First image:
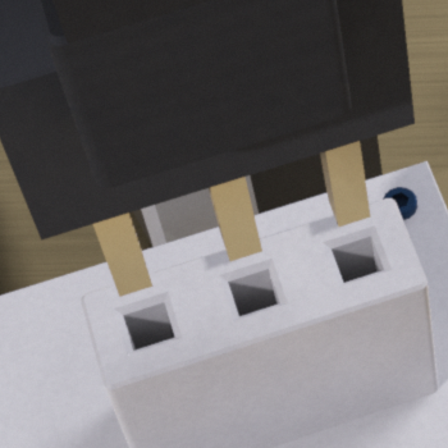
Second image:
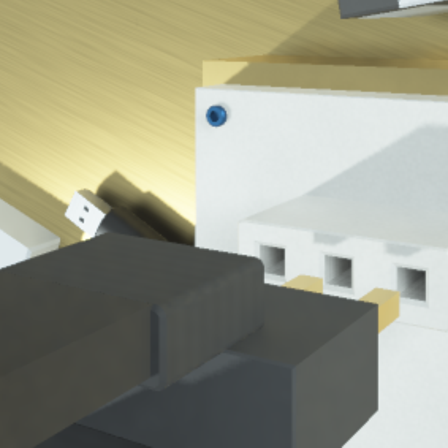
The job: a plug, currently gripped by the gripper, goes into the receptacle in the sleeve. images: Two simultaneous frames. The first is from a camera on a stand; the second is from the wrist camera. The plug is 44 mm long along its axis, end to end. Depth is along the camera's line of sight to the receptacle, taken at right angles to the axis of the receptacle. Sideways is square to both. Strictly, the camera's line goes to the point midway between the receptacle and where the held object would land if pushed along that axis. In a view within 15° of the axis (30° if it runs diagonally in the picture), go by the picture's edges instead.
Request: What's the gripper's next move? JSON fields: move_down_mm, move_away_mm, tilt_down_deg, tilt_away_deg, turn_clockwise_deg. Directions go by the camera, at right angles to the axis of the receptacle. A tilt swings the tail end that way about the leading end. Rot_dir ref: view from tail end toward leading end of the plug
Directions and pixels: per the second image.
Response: {"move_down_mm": 0.0, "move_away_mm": 0.0, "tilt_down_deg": 0, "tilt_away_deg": 0, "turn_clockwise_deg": 0}

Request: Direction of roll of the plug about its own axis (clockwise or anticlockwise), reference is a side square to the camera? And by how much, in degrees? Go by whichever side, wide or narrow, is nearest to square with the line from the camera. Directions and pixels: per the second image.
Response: Clockwise, 36 degrees
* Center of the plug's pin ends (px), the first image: (241, 243)
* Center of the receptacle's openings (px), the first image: (253, 289)
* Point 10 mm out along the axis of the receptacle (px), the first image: (241, 241)
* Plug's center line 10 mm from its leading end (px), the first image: (228, 191)
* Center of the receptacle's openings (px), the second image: (336, 272)
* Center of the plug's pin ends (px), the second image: (311, 287)
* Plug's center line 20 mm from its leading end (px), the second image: (248, 326)
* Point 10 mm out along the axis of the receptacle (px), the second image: (310, 288)
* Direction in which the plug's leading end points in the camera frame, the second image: [0.55, 0.00, 0.84]
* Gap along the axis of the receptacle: 9.6 mm
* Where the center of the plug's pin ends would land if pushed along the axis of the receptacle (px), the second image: (336, 272)
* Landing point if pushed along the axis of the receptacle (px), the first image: (253, 289)

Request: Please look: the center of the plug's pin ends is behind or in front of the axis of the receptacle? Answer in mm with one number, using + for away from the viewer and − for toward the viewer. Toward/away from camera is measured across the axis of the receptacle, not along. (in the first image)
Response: 0.0

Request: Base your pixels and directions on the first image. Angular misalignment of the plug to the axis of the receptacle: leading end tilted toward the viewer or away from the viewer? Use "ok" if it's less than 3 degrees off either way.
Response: ok
